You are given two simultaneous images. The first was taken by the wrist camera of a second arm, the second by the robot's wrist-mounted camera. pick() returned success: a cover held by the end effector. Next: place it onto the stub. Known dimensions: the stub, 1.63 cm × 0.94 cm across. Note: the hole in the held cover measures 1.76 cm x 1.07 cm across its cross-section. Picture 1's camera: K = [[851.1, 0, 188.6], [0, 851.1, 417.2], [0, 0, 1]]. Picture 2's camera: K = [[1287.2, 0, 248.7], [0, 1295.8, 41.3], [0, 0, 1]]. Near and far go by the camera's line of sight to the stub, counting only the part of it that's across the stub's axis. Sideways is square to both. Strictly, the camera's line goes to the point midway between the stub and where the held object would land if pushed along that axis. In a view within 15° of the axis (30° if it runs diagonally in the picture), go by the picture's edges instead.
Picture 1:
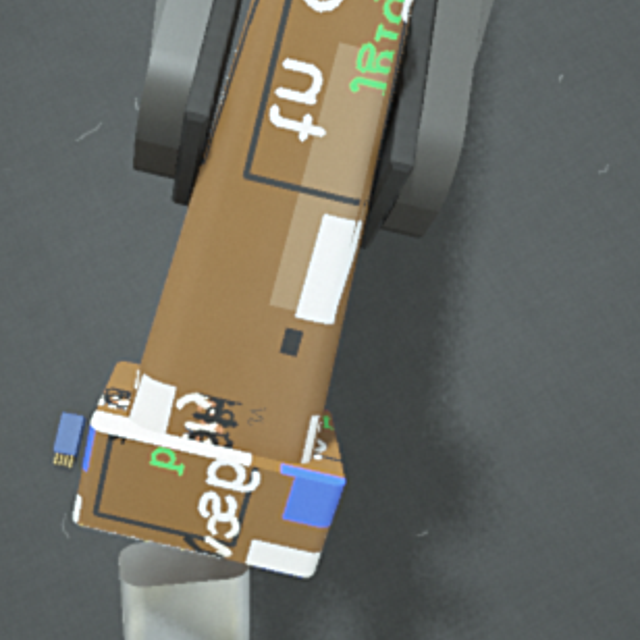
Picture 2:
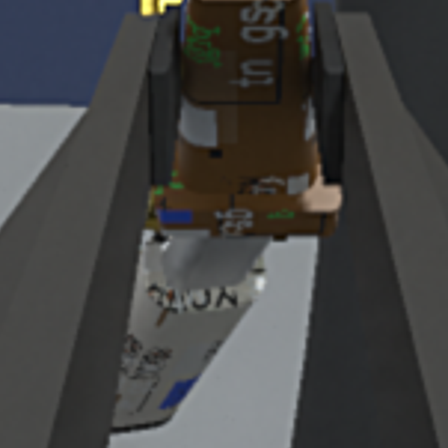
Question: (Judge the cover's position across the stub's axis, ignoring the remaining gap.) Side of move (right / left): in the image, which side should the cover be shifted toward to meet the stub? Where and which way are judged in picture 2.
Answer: Right
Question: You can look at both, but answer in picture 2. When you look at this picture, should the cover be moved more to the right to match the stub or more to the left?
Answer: right
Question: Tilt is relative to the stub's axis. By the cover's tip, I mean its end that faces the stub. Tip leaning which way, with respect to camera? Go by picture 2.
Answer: Away from the camera.
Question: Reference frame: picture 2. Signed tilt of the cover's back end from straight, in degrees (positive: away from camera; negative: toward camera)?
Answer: -9.0°
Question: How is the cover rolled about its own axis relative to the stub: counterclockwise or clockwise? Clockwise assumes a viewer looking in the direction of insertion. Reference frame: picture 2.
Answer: clockwise
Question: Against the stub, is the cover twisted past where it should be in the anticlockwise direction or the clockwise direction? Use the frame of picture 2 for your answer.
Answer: clockwise
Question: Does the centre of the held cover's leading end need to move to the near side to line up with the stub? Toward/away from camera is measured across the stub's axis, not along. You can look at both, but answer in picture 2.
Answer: no
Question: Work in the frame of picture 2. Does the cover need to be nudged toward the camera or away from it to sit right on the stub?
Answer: Away from it
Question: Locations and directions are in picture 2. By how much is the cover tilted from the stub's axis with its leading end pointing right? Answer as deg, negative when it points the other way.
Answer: 10.7
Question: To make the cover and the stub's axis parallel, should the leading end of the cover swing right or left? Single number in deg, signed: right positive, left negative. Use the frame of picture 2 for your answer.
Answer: -10.7
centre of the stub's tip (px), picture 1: (183, 560)
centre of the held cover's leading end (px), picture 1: (198, 506)
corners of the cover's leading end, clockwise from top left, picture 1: (101, 443), (304, 490), (314, 581), (70, 525)
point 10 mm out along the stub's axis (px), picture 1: (181, 492)
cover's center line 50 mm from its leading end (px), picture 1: (310, 80)
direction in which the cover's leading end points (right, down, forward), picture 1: [-0.22, 0.89, 0.41]
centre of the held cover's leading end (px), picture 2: (247, 175)
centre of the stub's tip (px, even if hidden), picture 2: (248, 190)
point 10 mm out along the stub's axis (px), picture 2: (262, 165)
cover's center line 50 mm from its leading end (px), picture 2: (246, 26)
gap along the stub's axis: 7.6 mm
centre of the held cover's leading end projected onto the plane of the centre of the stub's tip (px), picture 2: (236, 194)
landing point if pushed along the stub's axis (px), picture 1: (199, 556)
